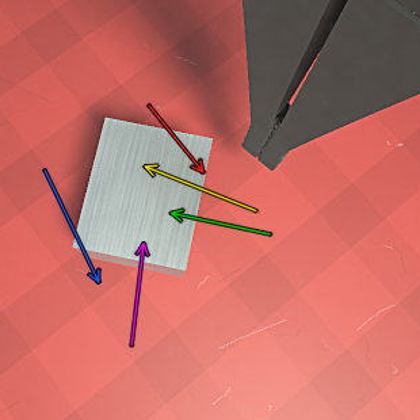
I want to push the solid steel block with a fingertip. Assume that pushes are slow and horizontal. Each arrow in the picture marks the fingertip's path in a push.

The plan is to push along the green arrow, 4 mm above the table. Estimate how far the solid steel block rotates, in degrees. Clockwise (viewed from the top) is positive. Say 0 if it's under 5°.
0
